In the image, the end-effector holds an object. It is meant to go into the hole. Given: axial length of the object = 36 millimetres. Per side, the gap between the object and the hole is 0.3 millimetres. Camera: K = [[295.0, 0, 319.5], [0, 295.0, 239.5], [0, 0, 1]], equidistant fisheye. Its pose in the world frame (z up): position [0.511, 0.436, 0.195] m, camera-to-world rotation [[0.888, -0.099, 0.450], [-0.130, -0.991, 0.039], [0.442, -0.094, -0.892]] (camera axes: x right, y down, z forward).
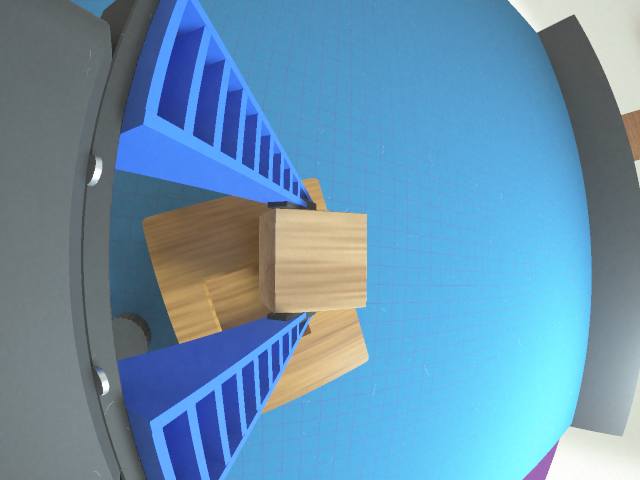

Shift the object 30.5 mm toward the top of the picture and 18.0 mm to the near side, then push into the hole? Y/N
No. That move goes the wrong way. Swing the object's rear end 5° toward the top of the picture and 3° to the far side, pivoting on its leading end. Roll it 17° counterclockwise, as seen from its rear end. Shift the object 30.5 mm toward the bottom of the picture and 18.0 mm to the near side. Then guide it straight in.
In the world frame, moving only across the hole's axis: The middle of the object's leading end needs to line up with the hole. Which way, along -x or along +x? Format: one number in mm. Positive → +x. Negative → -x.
-25.8
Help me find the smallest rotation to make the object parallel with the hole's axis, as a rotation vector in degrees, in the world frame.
[-3, 4, 0]
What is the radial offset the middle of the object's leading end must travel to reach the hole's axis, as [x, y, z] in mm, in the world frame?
[-25.8, -24.3, 0.0]
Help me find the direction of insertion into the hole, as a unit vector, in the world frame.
[0.00, 0.00, -1.00]
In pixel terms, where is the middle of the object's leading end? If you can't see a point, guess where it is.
(298, 258)
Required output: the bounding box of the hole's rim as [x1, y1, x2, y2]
[205, 256, 307, 361]
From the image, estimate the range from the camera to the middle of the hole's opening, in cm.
16.2 cm
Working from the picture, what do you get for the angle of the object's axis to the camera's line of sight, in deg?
18°
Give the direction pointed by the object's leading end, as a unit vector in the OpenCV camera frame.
[-0.38, 0.03, 0.92]
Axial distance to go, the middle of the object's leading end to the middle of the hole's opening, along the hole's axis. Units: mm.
3.2 mm
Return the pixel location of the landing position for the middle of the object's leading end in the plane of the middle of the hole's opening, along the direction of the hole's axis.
(296, 258)
